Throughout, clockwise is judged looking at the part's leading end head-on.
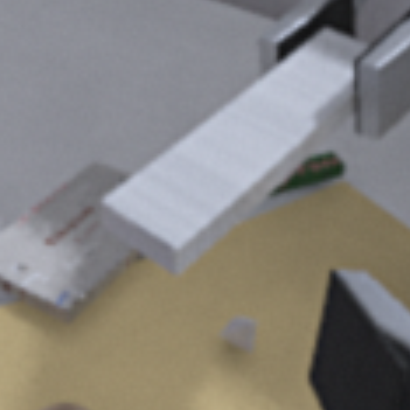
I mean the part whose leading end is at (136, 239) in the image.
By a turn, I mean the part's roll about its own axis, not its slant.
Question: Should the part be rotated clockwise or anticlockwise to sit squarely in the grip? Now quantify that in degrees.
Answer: anticlockwise, 10°

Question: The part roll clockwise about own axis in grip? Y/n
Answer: yes
